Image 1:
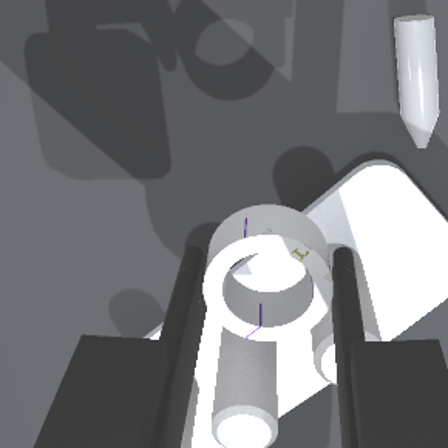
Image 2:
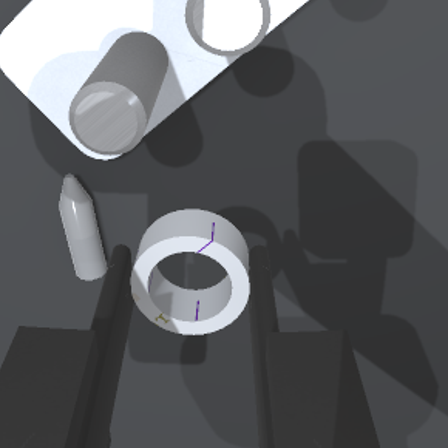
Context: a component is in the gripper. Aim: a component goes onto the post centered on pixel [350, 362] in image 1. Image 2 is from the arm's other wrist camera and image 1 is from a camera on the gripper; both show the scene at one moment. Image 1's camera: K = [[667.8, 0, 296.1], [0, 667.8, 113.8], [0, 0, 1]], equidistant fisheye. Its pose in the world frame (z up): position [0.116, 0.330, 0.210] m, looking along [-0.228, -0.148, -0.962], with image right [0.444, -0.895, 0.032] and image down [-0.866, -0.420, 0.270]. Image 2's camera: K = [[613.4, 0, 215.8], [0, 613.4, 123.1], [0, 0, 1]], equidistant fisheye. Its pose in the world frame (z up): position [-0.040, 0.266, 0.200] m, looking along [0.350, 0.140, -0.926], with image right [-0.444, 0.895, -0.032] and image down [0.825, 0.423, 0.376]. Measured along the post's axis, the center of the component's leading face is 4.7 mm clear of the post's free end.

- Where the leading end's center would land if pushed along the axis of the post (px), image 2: (194, 248)
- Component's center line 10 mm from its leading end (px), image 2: (190, 278)
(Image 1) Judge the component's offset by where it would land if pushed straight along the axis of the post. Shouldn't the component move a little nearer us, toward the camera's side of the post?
No
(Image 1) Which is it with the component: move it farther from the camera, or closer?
Move it farther from the camera, 38.1 mm.
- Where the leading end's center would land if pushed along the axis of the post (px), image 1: (268, 248)
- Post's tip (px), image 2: (105, 122)
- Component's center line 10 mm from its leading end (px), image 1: (268, 279)
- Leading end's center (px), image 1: (268, 257)
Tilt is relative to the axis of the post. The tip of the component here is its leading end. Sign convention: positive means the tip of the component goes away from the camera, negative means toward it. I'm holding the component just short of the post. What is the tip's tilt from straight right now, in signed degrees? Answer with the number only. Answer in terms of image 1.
-3.8
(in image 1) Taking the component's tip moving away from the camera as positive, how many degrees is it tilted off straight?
-3.8°
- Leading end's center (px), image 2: (193, 257)
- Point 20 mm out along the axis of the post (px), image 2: (87, 156)
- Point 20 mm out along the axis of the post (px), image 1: (358, 409)
